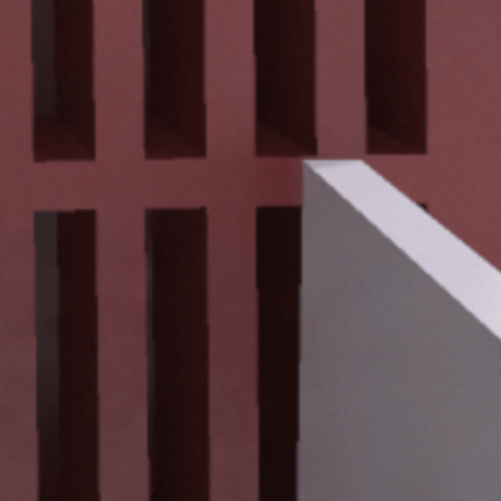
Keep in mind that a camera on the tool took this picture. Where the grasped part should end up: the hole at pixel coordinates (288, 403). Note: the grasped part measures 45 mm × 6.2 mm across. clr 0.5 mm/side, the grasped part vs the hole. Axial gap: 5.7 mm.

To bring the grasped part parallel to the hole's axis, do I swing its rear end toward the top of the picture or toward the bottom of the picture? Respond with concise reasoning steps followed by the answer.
Tip at (327, 355)
20 mm back along its center line: (397, 444)
If it were straight, that would be at (401, 429)
The difference has a component of 16.0 px toward the bottom of the picture
At about 10.16 px/mm, that's 16.0 / 10.16 = 1.6 mm
Its rear end leans asin(1.6 / 20) = 5° that way, so its tip points toward the top of the picture
Final answer: up
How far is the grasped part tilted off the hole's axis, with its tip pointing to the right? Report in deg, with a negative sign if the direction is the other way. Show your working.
Tip at (327, 355)
20 mm back along its center line: (397, 444)
If it were straight, that would be at (401, 429)
The difference has a component of 3.7 px to the left
At about 10.17 px/mm, that's 3.7 / 10.17 = 0.4 mm
Its rear end leans asin(0.4 / 20) = 1° that way, so its tip points to the right
Final answer: 1
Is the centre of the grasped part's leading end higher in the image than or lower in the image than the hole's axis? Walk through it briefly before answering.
Tip at (327, 355), hole at (288, 403)
Gap along the axis ≈ 5.7 mm
Pushed straight in, it lands at (309, 338)
Its miss has a component of 65.1 px toward the top of the picture
Scale that way ≈ 8.56 px/mm
Offset = 65.1 / 8.56 = 7.6 mm
Final answer: higher
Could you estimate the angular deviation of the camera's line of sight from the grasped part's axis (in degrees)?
30
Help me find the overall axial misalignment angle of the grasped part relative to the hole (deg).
5
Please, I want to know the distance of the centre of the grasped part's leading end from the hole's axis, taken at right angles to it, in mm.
8.0
